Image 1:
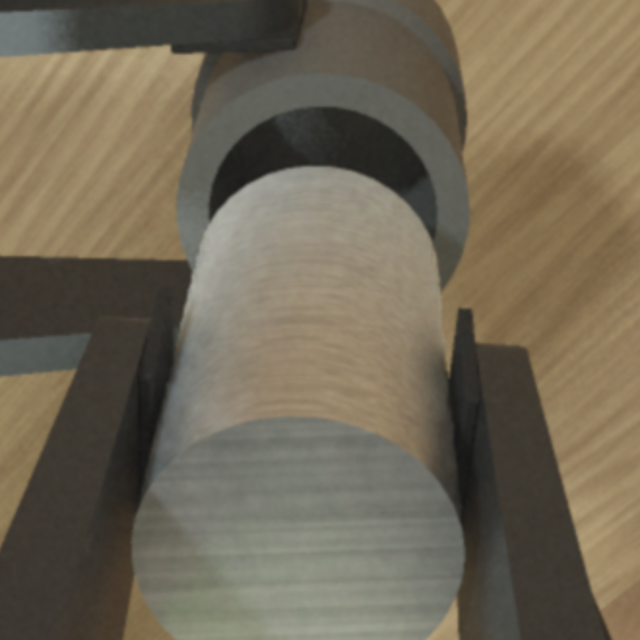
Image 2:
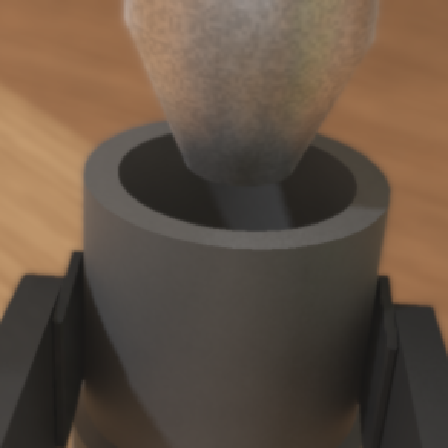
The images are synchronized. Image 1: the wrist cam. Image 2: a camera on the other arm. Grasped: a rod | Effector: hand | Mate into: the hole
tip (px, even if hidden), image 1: (321, 222)
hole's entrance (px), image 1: (323, 216)
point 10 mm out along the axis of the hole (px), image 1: (320, 253)
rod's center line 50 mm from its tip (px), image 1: (304, 462)
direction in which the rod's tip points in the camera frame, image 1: [0.01, -0.52, 0.86]
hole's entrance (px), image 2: (238, 175)
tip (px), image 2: (239, 162)
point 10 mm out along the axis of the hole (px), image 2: (245, 87)
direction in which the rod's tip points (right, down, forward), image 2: [-0.08, 0.83, 0.56]
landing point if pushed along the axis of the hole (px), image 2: (238, 176)
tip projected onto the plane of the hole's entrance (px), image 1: (321, 216)
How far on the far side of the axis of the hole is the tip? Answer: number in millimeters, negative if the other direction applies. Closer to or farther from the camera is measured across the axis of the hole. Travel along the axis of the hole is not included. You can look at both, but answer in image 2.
-0.2
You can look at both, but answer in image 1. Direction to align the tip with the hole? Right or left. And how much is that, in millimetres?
right, 0.2 mm
